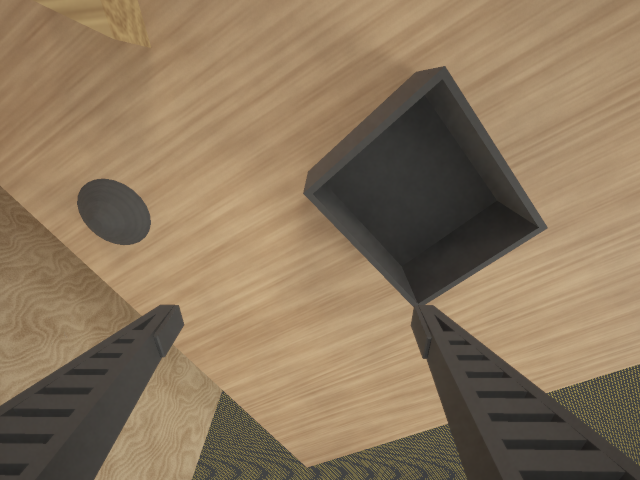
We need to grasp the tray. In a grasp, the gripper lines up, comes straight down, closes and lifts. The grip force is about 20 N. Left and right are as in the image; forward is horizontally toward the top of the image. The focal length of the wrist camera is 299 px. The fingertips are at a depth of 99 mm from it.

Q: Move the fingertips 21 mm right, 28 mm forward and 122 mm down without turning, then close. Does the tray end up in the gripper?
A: Yes

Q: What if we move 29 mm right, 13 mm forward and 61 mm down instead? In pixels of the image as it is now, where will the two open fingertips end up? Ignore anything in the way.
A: [287, 210] and [442, 210]

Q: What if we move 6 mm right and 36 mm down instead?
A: [231, 259] and [405, 259]

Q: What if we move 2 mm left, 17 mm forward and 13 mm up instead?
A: [143, 297] and [427, 298]

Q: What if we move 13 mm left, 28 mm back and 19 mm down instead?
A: [184, 334] and [361, 334]
